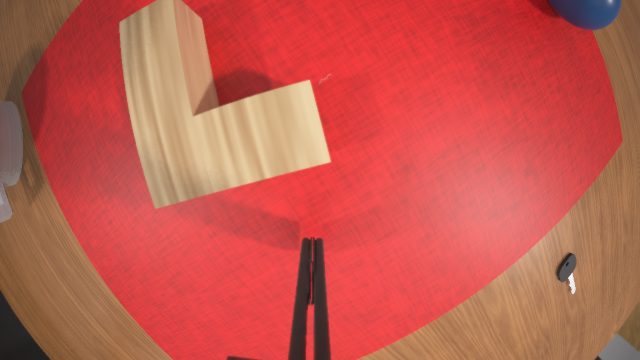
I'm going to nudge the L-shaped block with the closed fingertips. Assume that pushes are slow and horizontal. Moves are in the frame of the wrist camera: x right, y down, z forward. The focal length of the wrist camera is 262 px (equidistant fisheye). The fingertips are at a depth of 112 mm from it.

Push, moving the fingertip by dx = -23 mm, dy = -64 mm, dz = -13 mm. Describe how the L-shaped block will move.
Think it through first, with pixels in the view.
The push goes from [312, 252] to [254, 99].
In the view, it goes mostly up.
The center of mass is at [203, 110]. Projected to the push's height, it's at [208, 111].
The push's line passes right of the center of mass.
Pushing up, right of the center of mass, turns it counterclockwise.
Answer: It slides, and turns counterclockwise by about 25° (seen from above).

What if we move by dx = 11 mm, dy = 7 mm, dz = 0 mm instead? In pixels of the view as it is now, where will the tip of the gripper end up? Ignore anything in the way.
[338, 266]

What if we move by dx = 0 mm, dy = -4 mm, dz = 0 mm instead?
[312, 244]

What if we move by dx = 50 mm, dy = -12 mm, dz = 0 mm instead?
[423, 223]
